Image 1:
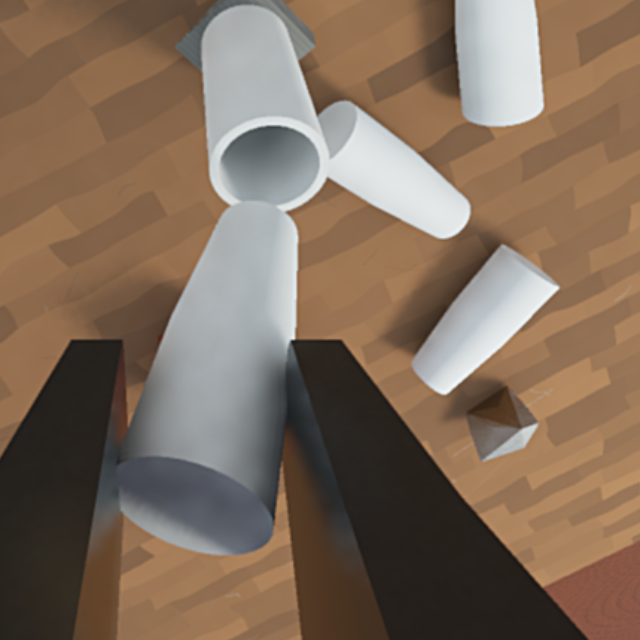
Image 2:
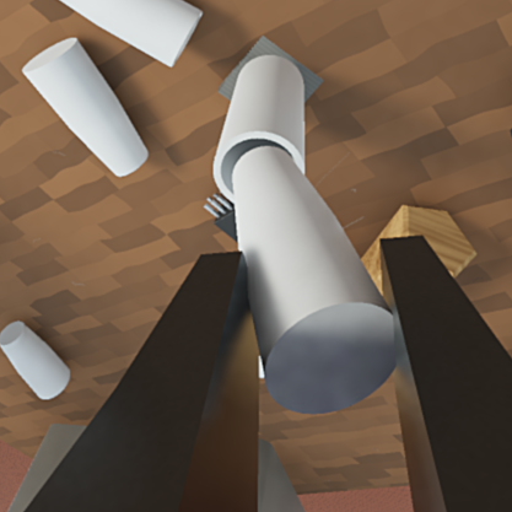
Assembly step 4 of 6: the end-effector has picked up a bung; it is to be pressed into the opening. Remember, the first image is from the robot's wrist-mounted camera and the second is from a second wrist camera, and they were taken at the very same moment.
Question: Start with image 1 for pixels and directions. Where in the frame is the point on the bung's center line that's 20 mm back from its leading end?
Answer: [233, 329]
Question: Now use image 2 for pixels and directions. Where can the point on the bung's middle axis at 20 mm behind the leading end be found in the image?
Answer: [288, 237]
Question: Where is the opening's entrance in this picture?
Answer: [259, 171]
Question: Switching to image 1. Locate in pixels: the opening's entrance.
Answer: [269, 167]
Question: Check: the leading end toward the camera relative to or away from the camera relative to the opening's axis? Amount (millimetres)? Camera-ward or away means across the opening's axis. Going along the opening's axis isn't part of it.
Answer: 5 mm away
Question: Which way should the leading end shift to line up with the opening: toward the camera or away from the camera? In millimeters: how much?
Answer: 5 mm toward
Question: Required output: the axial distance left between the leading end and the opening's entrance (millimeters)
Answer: 10
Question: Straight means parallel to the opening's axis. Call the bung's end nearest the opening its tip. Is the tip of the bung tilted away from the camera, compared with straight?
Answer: Yes
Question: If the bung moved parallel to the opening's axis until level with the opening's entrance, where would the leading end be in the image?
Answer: [251, 193]
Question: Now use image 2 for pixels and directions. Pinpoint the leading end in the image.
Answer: [264, 174]
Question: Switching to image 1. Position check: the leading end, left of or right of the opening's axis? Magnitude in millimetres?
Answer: 4 mm left
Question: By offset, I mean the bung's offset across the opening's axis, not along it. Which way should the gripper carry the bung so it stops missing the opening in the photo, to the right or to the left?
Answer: It should carry it to the right.
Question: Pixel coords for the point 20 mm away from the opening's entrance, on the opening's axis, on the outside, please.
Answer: [286, 251]
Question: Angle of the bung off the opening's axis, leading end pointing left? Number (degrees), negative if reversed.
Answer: -15
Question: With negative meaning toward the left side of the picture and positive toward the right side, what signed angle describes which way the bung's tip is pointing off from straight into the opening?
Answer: +15°
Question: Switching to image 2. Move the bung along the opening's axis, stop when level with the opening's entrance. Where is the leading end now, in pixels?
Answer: [267, 149]
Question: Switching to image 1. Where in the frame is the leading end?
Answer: [257, 232]
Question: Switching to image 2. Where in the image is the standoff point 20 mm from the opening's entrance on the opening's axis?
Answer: [251, 231]
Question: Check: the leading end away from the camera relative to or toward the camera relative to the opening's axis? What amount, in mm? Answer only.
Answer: 6 mm toward
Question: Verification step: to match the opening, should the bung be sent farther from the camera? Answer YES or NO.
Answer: YES
